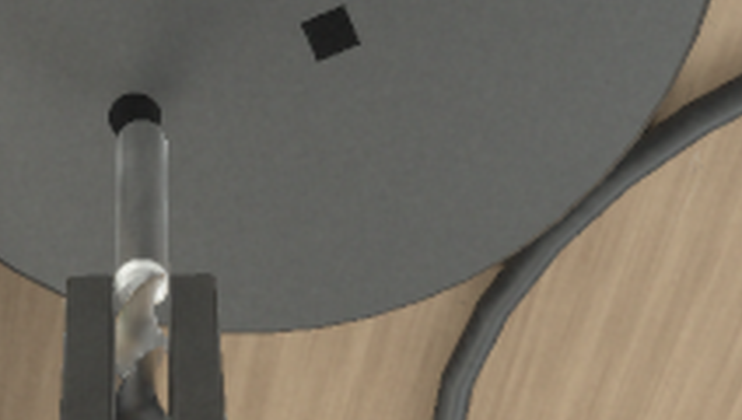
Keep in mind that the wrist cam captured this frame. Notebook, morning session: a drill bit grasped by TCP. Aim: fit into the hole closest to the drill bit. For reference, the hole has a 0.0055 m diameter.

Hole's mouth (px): [134, 117]
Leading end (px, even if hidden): [141, 139]
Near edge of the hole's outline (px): [134, 92]
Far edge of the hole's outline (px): [135, 141]
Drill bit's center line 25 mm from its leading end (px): [141, 257]
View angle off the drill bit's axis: 24 degrees
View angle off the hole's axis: 26 degrees
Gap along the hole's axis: 0.0050 m
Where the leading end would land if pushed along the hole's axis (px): [141, 117]
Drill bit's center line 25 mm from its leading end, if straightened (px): [143, 267]

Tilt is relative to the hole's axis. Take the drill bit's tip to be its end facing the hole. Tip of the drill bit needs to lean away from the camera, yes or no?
No

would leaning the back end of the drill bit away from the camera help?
yes
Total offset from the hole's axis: 0.0007 m
